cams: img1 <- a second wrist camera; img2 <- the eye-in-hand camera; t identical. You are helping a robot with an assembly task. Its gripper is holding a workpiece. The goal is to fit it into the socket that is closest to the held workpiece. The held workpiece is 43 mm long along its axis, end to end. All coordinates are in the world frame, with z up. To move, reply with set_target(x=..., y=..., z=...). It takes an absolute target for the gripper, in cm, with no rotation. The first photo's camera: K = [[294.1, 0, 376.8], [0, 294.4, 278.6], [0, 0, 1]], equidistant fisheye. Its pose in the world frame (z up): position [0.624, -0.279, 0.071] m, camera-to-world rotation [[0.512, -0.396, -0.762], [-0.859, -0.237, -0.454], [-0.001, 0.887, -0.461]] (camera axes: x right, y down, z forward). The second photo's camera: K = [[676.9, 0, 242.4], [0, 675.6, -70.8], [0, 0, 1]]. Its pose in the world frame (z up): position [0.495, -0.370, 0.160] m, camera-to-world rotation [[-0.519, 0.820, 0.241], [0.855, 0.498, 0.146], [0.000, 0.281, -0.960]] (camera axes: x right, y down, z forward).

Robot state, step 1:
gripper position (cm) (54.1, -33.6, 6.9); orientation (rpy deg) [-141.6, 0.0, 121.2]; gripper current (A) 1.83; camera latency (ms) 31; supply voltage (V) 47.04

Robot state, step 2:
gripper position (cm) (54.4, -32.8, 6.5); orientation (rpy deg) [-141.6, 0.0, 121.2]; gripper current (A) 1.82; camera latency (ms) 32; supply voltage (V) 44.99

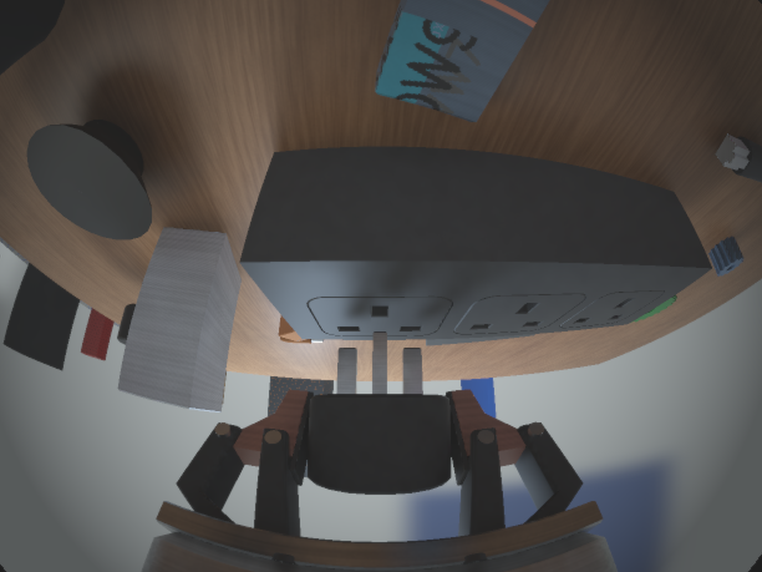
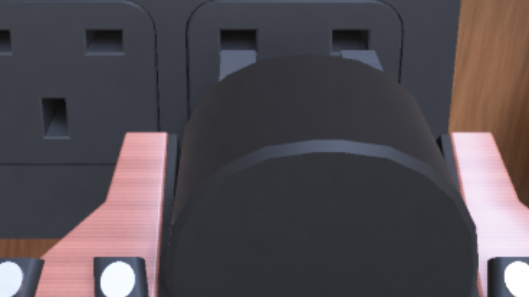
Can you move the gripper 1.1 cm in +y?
set_target(x=54.4, y=-31.7, z=6.5)
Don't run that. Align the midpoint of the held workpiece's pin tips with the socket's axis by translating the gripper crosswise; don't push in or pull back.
set_target(x=54.4, y=-32.8, z=6.5)
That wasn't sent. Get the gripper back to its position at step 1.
set_target(x=54.1, y=-33.6, z=6.9)
